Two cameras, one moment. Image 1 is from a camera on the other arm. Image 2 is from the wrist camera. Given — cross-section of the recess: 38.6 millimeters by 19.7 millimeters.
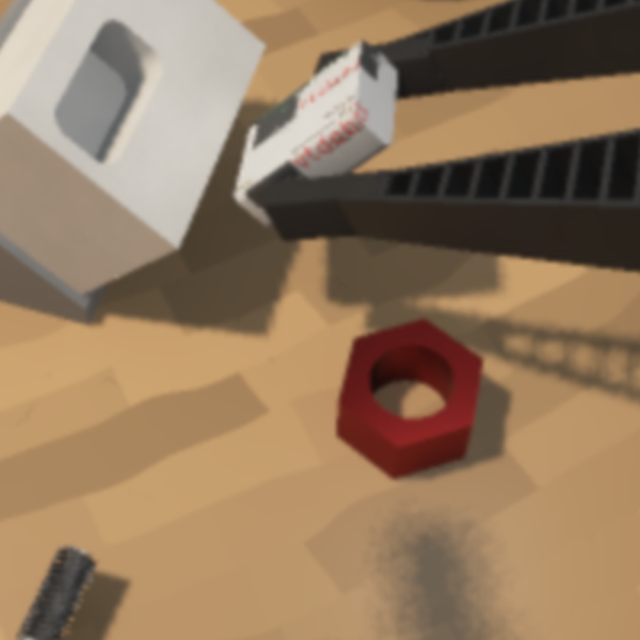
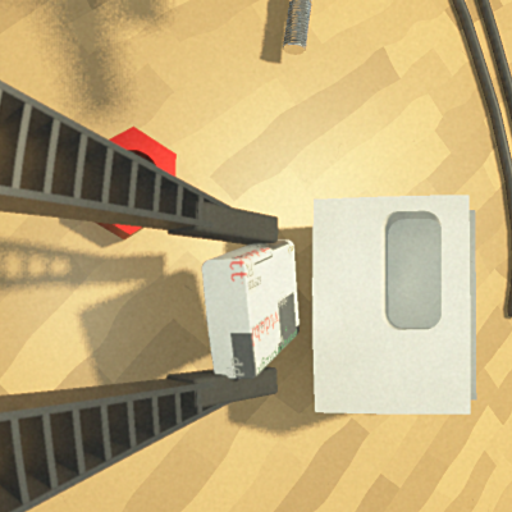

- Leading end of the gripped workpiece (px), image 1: (261, 174)
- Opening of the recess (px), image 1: (110, 89)
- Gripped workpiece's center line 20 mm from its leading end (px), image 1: (319, 132)
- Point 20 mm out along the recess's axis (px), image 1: (159, 56)
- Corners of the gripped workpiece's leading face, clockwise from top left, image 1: (251, 120), (286, 151), (271, 232), (232, 199)
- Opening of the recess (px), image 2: (411, 269)
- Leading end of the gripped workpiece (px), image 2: (278, 288)
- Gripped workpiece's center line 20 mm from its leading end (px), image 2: (255, 303)
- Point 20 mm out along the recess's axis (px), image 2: (403, 265)
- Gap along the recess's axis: 0.51 cm
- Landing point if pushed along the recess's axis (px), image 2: (283, 289)
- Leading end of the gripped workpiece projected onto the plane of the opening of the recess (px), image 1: (248, 181)
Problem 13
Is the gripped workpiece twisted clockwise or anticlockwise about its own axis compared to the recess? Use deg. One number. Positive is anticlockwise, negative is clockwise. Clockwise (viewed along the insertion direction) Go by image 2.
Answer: -1
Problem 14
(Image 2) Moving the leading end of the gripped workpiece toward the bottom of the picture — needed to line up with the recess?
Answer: No
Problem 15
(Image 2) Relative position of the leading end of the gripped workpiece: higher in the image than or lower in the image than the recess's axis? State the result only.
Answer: Lower
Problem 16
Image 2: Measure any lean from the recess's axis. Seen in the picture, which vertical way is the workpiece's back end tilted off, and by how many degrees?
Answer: Down, 14°
